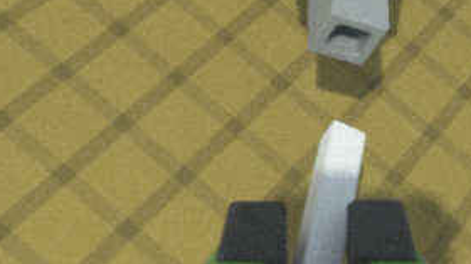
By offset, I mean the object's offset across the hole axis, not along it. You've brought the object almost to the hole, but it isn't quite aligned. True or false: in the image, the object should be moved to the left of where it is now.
False
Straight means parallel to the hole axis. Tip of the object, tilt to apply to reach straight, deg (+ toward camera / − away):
9°
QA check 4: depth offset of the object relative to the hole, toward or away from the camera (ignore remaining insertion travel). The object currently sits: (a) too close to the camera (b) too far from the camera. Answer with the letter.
b
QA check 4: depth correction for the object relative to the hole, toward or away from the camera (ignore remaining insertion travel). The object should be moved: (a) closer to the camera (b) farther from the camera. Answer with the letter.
a
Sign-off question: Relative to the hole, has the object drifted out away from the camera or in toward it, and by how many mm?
Out away from the camera, 1.6 mm
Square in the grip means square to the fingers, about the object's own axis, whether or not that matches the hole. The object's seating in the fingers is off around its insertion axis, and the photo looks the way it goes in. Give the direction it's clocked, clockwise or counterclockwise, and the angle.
clockwise, 25°
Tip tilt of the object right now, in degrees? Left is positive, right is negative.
-9°
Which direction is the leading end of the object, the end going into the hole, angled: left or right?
right
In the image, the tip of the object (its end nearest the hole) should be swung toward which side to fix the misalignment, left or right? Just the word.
left
